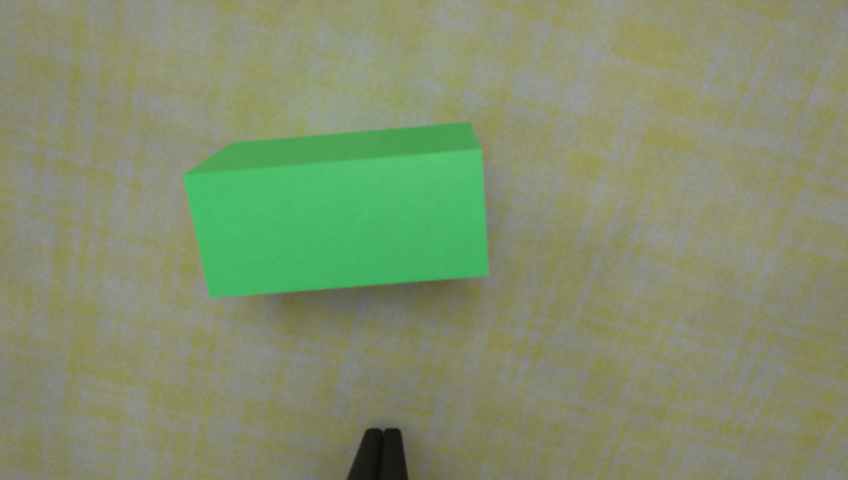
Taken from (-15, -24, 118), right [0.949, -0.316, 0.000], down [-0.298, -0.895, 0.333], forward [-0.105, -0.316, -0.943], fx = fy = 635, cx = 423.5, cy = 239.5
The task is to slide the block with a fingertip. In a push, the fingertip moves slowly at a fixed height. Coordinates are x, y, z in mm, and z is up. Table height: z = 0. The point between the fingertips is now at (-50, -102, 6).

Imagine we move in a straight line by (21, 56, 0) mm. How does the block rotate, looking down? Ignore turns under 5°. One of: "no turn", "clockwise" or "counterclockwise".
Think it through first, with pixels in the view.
The push goes from (384, 442) to (389, 164).
In the view, it goes mostly up.
The center of mass is at (349, 203). Projected to the push's height, it's at (353, 193).
The push's line passes right of the center of mass.
Pushing up, right of the center of mass, turns it counterclockwise.
Answer: counterclockwise

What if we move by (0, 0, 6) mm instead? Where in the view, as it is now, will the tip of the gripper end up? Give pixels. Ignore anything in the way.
(382, 461)
